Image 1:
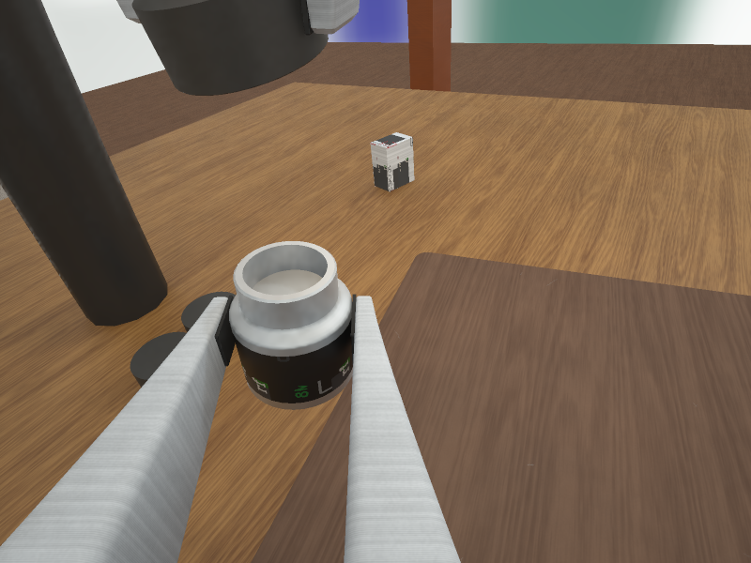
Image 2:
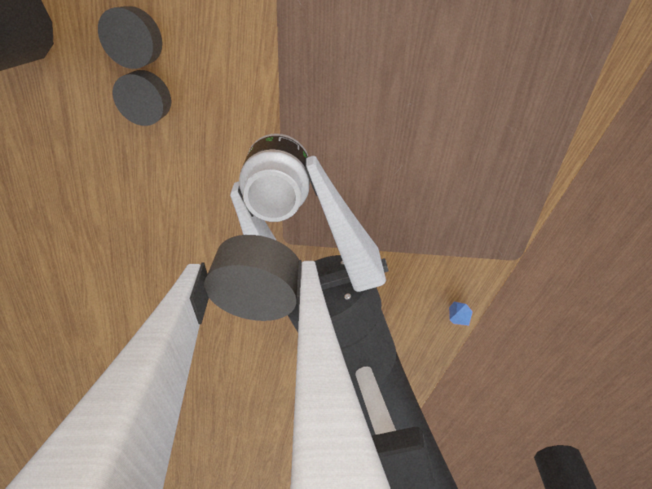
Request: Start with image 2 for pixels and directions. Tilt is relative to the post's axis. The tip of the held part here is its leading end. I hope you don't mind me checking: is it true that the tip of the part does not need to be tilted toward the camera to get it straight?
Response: Yes
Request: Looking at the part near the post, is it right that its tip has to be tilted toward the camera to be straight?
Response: No
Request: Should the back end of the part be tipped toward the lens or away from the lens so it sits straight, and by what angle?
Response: Toward the lens, 13°
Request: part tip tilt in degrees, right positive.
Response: 4
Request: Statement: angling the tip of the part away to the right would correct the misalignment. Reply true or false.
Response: false
